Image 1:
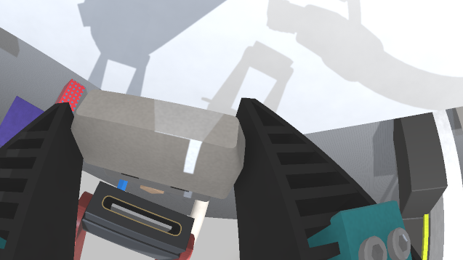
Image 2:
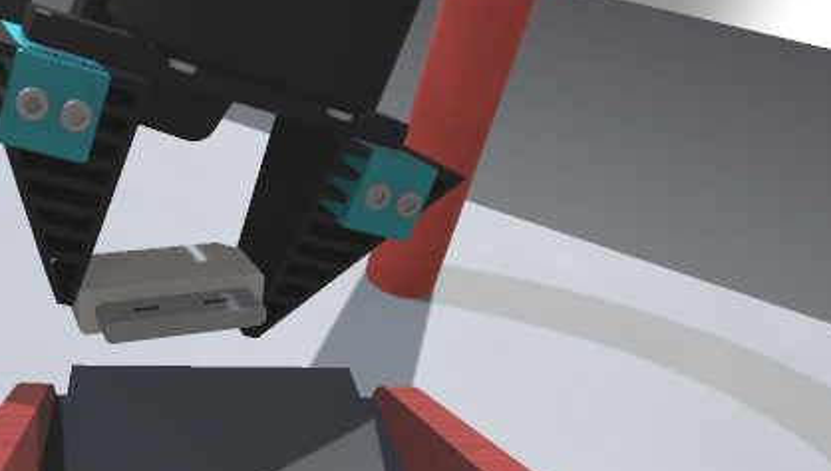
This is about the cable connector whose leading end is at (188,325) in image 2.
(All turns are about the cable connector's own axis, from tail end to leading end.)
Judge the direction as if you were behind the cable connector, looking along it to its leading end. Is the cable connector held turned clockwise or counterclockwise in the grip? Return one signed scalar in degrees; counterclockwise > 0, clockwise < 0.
-18
